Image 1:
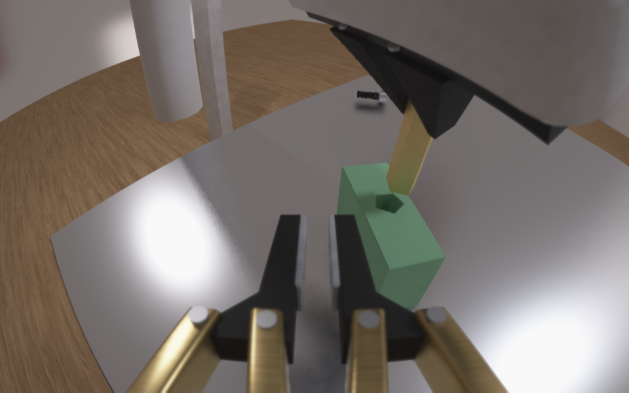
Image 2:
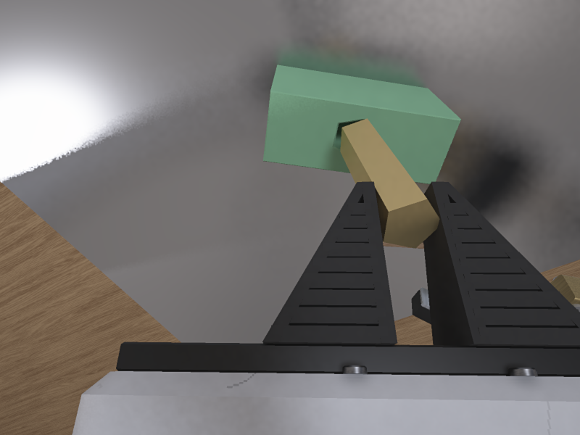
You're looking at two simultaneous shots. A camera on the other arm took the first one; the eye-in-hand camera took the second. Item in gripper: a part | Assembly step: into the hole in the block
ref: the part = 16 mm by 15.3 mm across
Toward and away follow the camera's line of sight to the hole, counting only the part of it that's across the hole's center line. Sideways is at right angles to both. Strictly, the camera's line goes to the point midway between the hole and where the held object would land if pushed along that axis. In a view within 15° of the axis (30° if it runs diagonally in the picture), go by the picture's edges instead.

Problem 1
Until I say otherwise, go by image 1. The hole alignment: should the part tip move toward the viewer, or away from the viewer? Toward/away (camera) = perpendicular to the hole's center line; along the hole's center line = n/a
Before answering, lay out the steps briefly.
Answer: Image 1: tip at (400, 184), hole at (388, 202)
Image 2: tip at (358, 138), hole at (352, 138)
Let g be the gap along the axis, d the offset away from image 1's camera, and s the offset to the right in image 1
s ≈ 3.6 mm
In image 1 it looks 10.5 mm out along the axis: 0.76 g + 0.65 d - 0.01 s = 10.5
In image 2 it looks 1.1 mm out along the axis: 0.39 g - 0.81 d - 0.44 s = 1.1
Solving: g = 11.8 mm, d = 2.4 mm
=> toward
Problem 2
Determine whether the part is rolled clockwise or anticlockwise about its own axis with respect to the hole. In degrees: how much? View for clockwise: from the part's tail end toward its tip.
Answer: 9 degrees anticlockwise
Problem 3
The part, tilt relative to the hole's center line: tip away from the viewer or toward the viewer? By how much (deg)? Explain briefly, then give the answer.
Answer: If it were straight, the part would be seen about 54° from end-on
It's seen about 48° from end-on
Its tail end leans 54 - 48 = 6° toward the viewer, so its tip points away from the viewer
=> 6 degrees away
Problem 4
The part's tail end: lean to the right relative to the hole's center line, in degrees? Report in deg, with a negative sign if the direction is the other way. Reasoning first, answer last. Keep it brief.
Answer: Tip at (400, 184)
30 mm back along its center line: (415, 139)
If it were straight, that would be at (412, 135)
The difference has a component of 4.0 px to the right
At about 2.13 px/mm, that's 4.0 / 2.13 = 1.9 mm
Its tail end leans asin(1.9 / 30) = 4° that way, so its tip points to the left
=> 4
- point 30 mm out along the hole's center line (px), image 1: (399, 156)
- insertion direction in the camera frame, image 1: [-0.04, 0.74, 0.67]
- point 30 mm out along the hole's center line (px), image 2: (362, 170)
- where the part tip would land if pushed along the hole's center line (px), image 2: (354, 128)
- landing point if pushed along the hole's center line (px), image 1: (395, 201)
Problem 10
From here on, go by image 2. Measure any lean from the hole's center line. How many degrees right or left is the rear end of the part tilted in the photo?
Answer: 6° right.
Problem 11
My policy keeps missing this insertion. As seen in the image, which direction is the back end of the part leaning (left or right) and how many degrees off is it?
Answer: Right, 6 degrees
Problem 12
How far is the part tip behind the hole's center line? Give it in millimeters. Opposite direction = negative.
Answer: -3.8
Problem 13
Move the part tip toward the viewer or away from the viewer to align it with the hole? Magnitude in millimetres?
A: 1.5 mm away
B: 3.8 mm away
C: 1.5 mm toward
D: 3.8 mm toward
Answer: B
